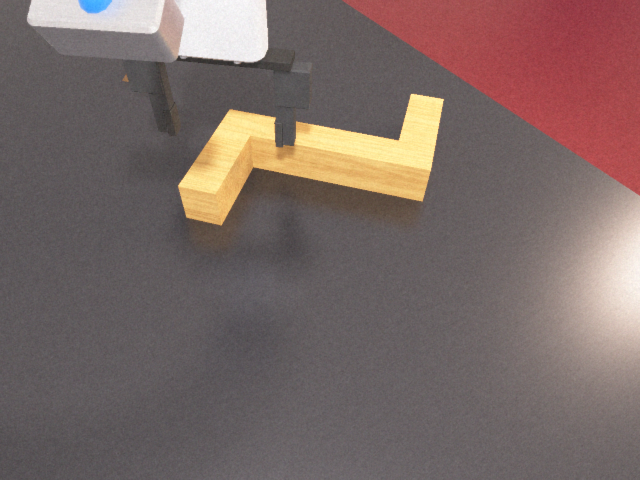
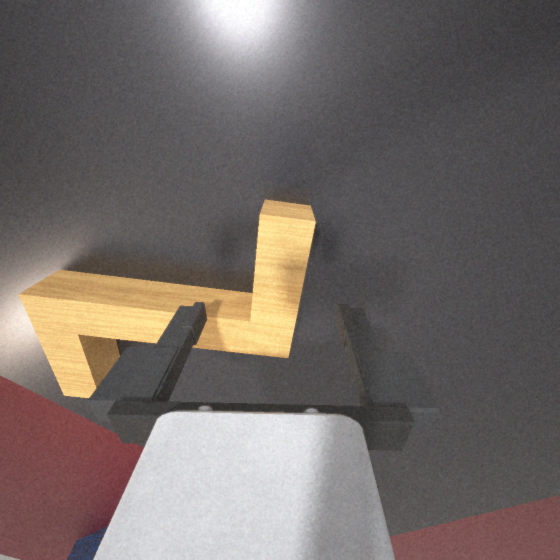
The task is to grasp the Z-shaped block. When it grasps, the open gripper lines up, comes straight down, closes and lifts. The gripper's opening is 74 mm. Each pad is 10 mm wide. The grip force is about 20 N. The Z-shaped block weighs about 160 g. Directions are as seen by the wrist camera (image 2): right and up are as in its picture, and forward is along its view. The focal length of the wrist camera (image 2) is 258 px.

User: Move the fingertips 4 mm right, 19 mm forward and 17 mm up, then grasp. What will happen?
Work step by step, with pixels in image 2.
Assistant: Open fingertips: (221, 281) and (336, 282)
Their height above the table: 13 mm
Way in: clear.
The fingers overlap it by 19 mm from their tips.
Width at the pads: 28 mm
Once gripped, the pads press on it about 5° from head-on.
Weight: about 160 g
Center of mass: (171, 313), 77 mm horizontally from the middle of where it's gripped
The pads can hold that.
Answer: It's held firmly, and lifts cleanly.

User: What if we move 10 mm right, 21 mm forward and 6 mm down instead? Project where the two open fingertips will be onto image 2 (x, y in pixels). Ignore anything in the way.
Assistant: (231, 316) and (345, 318)

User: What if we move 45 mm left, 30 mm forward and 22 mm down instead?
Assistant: (153, 337) and (261, 339)

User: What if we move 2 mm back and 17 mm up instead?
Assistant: (205, 281) and (337, 282)
